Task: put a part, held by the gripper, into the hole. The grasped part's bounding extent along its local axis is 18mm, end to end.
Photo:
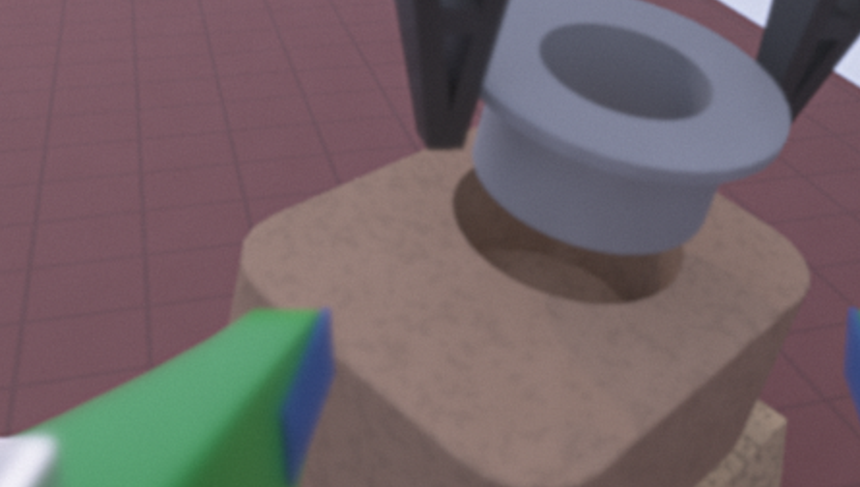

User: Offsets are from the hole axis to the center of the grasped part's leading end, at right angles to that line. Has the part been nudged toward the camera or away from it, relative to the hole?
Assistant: Toward it

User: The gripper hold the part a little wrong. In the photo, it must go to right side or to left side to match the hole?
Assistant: Left side
